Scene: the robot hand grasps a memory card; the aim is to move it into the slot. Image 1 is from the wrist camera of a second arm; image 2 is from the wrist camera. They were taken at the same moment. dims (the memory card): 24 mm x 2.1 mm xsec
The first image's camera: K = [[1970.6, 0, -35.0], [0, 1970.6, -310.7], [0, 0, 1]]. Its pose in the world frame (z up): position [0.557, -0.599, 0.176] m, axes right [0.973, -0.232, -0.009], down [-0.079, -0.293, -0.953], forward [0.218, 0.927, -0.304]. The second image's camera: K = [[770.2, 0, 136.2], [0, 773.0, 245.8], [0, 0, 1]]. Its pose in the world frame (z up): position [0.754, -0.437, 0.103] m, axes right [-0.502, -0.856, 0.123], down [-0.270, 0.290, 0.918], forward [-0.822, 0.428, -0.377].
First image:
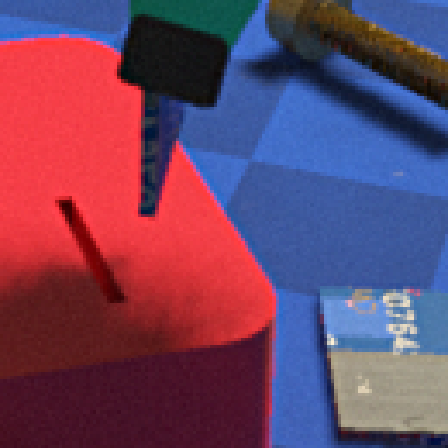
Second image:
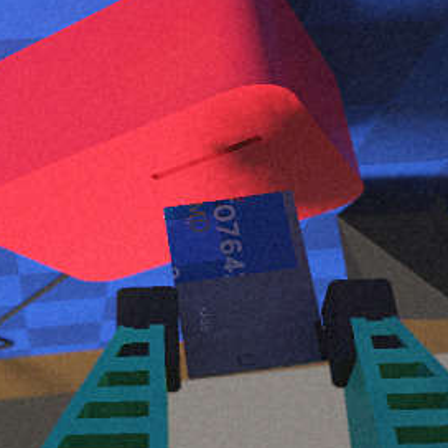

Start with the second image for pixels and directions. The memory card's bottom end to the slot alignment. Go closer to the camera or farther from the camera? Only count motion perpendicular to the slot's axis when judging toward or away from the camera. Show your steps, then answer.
The second image: leading end at (227, 200), slot at (205, 158)
The first image: leading end at (161, 166), slot at (89, 248)
Let g be the gap along the axis, d the offset away from the second image's camera, and s the offset to the right in the second image
s ≈ 2.7 mm
In the second image it looks 8.4 mm out along the axis: 0.89 g + 0.47 d = 8.4
In the first image it looks 9.0 mm across the axis (right is positive): -1.0 d - 0.05 s = 9.0
Solving: g = 14.3 mm, d = -9.1 mm
So: farther

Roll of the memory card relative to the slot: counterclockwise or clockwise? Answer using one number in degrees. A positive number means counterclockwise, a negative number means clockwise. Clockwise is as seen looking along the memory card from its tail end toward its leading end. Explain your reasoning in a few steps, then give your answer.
Across its leading end, its midline runs from (163, 209) to (291, 191)
Matched to the slot, that would run from (170, 220) to (288, 179)
So it's rolled about 27° clockwise
So: -27

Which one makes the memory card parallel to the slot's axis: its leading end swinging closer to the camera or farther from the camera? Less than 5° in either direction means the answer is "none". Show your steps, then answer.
If it were straight, the memory card would be seen about 66° from end-on
It's seen about 66° from end-on
Its tail end leans 66 - 66 = 0°
So: none

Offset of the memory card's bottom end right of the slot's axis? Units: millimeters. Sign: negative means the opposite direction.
+2.7
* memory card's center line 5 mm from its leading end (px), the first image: (162, 131)
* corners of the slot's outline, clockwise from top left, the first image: (54, 199), (71, 196), (127, 301), (108, 304)
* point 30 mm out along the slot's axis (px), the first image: (91, 39)
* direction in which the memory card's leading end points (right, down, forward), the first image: [0.01, 0.95, 0.30]
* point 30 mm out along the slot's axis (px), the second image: (230, 297)
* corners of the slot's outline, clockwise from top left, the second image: (150, 176), (258, 135), (262, 139), (156, 180)
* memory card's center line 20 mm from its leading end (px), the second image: (246, 302)
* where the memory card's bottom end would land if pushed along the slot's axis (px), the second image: (214, 134)
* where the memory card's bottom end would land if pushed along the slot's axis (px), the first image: (159, 264)

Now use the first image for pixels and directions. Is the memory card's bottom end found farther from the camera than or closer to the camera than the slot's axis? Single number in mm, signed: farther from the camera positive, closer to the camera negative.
-3.0
